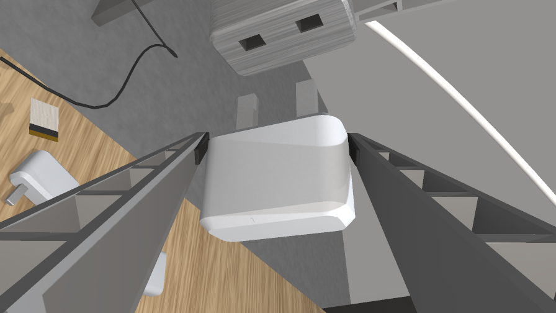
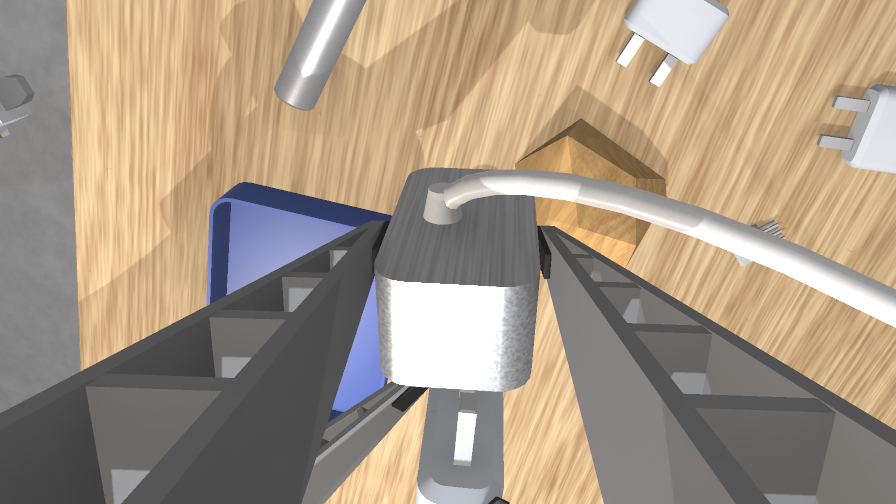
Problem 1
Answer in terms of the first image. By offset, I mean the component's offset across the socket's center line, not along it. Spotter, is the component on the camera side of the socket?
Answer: No

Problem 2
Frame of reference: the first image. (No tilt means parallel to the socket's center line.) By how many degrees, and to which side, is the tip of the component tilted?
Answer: 3° to the right

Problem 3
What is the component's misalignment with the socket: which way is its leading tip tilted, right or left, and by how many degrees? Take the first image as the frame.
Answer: Right, 3 degrees

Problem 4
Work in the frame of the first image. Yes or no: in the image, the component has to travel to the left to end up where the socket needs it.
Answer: No

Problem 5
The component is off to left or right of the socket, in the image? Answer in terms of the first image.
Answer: Left

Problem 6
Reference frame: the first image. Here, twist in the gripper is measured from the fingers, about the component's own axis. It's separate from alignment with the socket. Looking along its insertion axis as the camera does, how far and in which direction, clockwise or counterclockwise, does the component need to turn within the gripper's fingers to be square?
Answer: It needs to turn 22° clockwise in the fingers.

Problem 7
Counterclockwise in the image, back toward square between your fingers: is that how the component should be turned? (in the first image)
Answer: No

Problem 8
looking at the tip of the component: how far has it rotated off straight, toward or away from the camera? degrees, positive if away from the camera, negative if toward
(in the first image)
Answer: +3°

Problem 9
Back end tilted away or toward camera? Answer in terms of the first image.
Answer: toward
